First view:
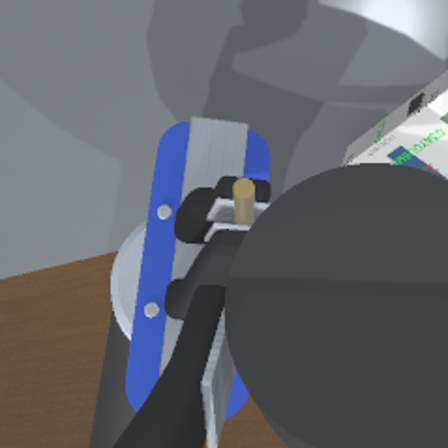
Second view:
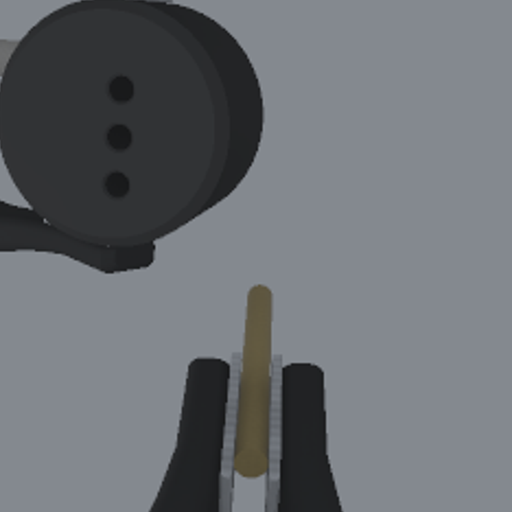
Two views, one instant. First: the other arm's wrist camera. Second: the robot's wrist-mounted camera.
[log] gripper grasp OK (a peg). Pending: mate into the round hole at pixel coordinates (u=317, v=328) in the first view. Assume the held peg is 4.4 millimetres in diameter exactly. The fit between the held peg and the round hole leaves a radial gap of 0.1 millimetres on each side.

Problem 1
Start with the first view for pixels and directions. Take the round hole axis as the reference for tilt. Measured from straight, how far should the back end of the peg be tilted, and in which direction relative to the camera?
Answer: 14.8°, toward the camera
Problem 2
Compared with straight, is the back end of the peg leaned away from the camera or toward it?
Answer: Away from the camera
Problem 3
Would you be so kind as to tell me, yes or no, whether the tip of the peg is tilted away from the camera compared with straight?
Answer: No
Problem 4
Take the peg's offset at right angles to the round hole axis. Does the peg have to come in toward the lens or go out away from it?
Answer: in
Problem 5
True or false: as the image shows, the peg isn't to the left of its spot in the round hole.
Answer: False
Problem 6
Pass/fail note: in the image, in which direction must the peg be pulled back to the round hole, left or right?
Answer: Right
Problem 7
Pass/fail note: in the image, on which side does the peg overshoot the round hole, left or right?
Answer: Left
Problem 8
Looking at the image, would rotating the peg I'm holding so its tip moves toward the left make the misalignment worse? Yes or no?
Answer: No
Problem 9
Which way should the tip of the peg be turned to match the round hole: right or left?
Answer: Left
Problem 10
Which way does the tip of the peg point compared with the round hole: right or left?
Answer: Right
